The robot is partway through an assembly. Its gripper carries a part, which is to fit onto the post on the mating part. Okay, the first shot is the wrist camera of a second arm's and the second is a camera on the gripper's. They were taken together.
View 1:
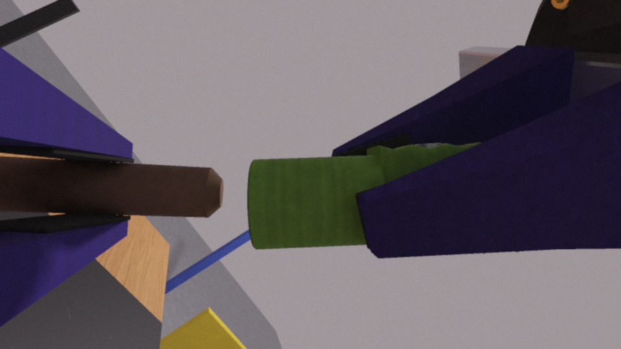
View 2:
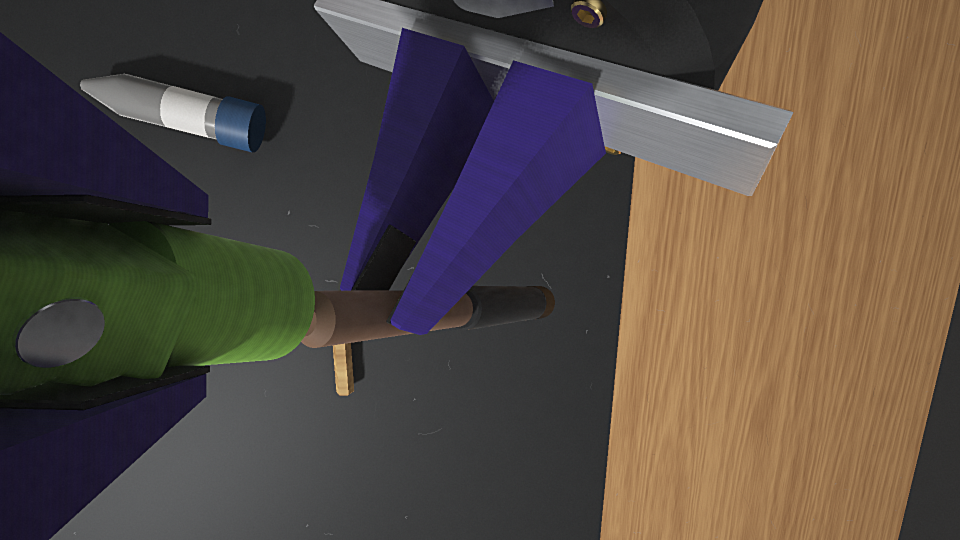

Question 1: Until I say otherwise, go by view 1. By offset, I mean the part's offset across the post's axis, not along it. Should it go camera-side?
No.
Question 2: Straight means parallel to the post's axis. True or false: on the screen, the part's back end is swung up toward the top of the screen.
True
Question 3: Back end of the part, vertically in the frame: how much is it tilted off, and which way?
4.4°, up
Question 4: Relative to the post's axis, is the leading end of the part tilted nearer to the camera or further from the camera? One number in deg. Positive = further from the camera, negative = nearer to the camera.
7.8
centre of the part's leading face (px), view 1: (254, 204)
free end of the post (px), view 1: (221, 193)
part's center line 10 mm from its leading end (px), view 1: (313, 201)
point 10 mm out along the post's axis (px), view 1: (279, 195)
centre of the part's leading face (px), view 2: (270, 304)
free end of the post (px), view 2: (304, 320)
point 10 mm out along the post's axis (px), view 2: (245, 324)
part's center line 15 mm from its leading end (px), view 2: (171, 297)
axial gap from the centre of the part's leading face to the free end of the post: 5.7 mm
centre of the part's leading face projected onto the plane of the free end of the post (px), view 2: (301, 303)
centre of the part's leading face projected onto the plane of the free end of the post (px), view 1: (219, 202)
